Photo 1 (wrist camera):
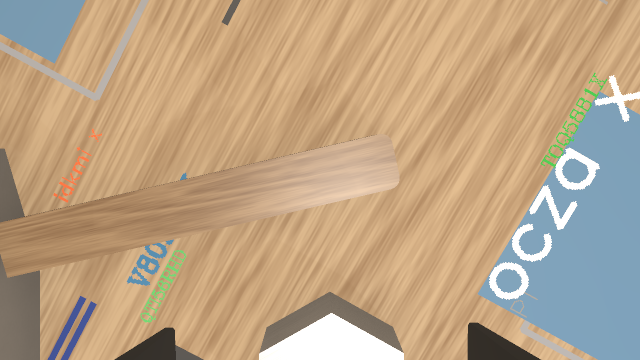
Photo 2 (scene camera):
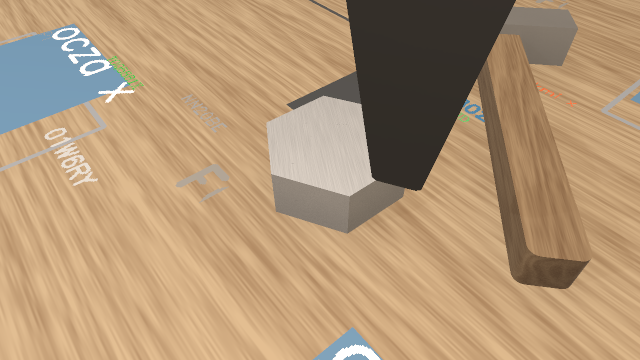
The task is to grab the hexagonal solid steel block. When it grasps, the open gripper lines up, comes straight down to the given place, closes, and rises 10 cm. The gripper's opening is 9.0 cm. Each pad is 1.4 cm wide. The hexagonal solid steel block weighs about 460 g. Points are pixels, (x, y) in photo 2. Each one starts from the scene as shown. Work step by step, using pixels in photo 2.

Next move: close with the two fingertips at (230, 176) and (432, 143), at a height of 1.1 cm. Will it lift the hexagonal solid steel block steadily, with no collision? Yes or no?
Way in: clear.
The fingers overlap it by 1.1 cm from their tips.
Width at the pads: 5.6 cm
Once gripped, the pads press on it about 5° from head-on.
Weight: about 460 g
Center of mass: (334, 159), 0.0 cm horizontally from the middle of where it's gripped
The pads can hold that.
Answer: Yes

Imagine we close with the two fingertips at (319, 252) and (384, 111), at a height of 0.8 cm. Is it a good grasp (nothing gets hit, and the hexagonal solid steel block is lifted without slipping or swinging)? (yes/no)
Way in: clear.
The fingers overlap it by 1.5 cm from their tips.
Width at the pads: 5.4 cm
Once gripped, the pads press on it head-on.
Weight: about 460 g
Center of mass: (334, 159), 1.0 cm horizontally from the middle of where it's gripped
The pads can hold that.
Answer: yes

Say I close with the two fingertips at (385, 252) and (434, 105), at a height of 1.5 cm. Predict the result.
Way in: clear.
The fingers overlap it by 0.7 cm from their tips.
They meet a corner or a slope.
That's too steep for friction to hold.
Answer: It slips out as the fingers close.
